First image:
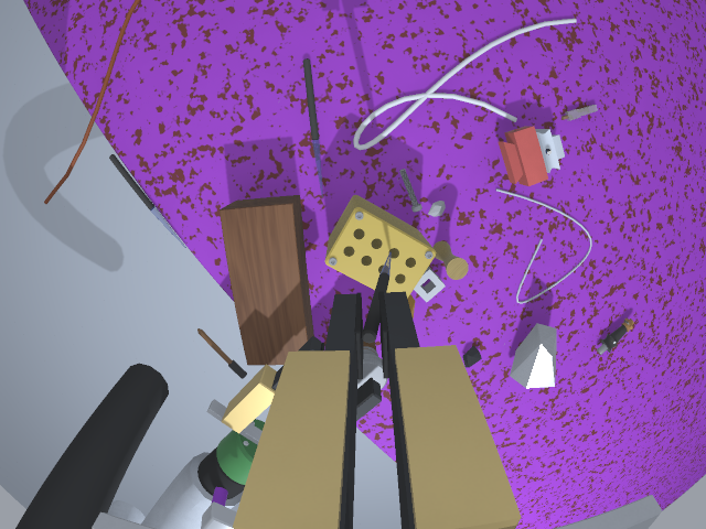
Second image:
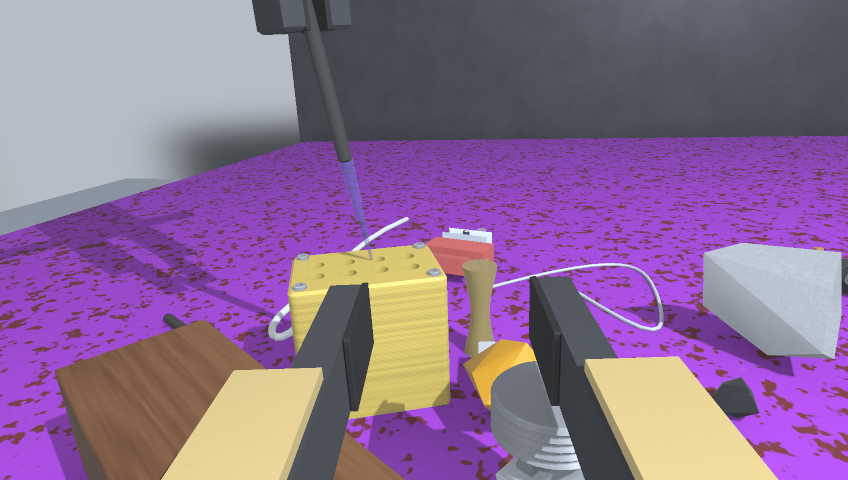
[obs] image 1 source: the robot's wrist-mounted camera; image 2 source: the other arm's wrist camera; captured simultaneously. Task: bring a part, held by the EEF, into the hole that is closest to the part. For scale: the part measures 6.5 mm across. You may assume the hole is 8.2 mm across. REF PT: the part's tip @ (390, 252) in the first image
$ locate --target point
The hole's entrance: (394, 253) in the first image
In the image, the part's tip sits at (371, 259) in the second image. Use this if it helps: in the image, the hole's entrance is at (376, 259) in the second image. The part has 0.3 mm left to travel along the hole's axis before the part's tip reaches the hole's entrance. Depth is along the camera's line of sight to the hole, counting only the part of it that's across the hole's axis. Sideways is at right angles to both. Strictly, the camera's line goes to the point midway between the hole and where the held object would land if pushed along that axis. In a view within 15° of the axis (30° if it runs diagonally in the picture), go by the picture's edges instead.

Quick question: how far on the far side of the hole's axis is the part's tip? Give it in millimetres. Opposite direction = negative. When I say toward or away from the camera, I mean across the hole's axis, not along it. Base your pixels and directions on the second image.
-1.0
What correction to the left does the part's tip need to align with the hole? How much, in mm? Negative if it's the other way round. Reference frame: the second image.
-2.5
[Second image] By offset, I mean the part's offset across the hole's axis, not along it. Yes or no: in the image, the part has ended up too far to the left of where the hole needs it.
Yes
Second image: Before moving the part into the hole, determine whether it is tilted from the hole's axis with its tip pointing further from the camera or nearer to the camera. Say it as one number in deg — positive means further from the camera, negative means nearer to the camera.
+6.1
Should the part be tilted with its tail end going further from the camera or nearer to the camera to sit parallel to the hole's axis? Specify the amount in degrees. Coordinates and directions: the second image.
6.1° further
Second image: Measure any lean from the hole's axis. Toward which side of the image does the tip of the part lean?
Right
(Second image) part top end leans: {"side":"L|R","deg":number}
{"side":"L","deg":9.2}
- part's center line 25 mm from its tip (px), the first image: (387, 263)
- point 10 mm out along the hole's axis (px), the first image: (395, 257)
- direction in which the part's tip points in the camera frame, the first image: [0.17, -0.32, 0.93]
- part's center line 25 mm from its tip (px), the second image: (359, 214)
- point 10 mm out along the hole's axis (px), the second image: (375, 240)
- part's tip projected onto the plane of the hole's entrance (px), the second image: (371, 260)
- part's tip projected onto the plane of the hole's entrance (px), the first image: (390, 252)
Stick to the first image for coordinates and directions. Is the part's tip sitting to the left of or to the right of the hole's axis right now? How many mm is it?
2.2 mm left
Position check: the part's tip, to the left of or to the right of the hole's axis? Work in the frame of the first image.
left
